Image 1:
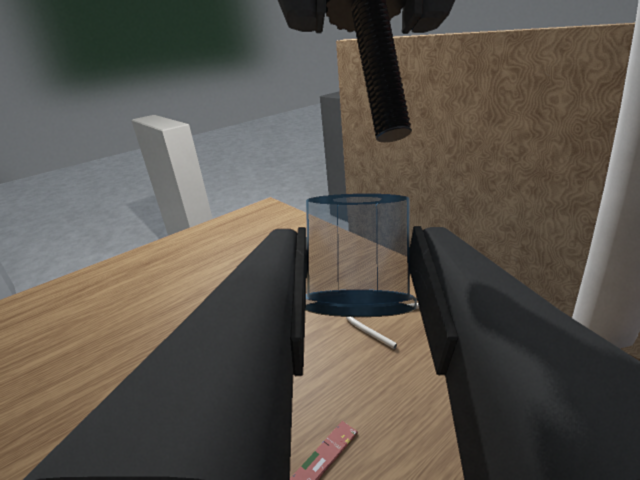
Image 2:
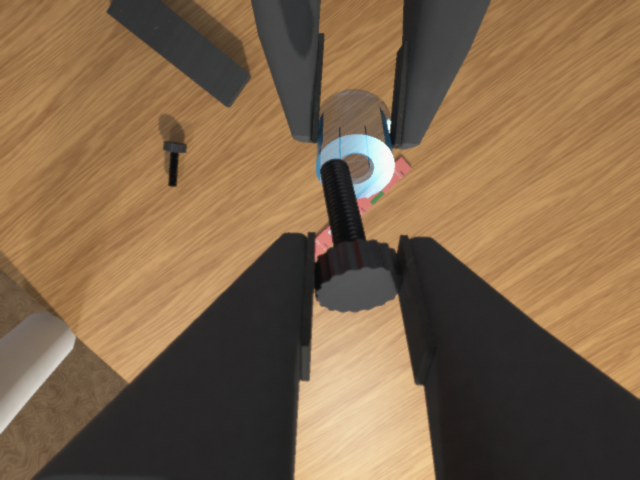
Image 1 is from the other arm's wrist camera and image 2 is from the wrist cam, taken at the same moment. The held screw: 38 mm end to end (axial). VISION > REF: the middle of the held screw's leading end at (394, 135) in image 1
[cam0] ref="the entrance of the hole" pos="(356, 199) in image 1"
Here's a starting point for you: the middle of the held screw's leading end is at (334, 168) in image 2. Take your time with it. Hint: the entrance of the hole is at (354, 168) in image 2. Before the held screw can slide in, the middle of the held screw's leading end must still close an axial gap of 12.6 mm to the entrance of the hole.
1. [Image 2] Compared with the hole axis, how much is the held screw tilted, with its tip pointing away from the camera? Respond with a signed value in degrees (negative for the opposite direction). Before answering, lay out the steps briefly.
Tip at (334, 168)
30 mm back along its center line: (353, 261)
If it were straight, that would be at (334, 252)
The difference has a component of 12.0 px farther from the camera
At about 3.0 px/mm, that's 12.0 / 3.0 = 4.0 mm
Its tail end leans asin(4.0 / 30) = 8° that way, so its tip points closer to the camera
Final answer: -8

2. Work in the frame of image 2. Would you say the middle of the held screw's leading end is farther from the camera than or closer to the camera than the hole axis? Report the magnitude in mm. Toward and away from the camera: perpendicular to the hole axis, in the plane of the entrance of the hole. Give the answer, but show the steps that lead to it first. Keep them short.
Image 2: tip at (334, 168), hole at (354, 168)
Image 1: tip at (394, 135), hole at (356, 199)
Let g be the gap along the axis, d the offset away from image 2's camera, and s the offset to the right in image 2
s ≈ -5.9 mm
In image 2 it looks -0.4 mm out along the axis: 0.59 g + 0.81 d + 0.03 s = -0.4
In image 1 it looks 13.4 mm out along the axis: 0.99 g - 0.1 d + 0.02 s = 13.4
Solving: g = 12.7 mm, d = -9.5 mm
Final answer: Closer, 9.5 mm

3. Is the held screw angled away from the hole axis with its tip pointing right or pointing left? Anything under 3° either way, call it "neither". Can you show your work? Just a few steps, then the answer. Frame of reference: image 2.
Tip at (334, 168)
30 mm back along its center line: (353, 261)
If it were straight, that would be at (334, 252)
The difference has a component of 19.0 px right
At about 4.55 px/mm, that's 19.0 / 4.55 = 4.2 mm
Its tail end leans asin(4.2 / 30) = 8° that way, so its tip points left
Final answer: Left

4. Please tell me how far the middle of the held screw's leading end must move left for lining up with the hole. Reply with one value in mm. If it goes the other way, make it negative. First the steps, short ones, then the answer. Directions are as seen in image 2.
Tip at (334, 168), hole at (354, 168)
Gap along the axis ≈ 12.6 mm
Pushed straight in, it lands at (334, 142)
Its miss has a component of 19.9 px left
Scale that way ≈ 3.36 px/mm
Offset = 19.9 / 3.36 = 5.9 mm
Final answer: -5.9
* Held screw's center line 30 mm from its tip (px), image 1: (368, 7)
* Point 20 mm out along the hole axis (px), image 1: (356, 114)
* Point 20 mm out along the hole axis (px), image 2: (357, 213)
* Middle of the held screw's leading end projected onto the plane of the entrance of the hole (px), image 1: (394, 195)
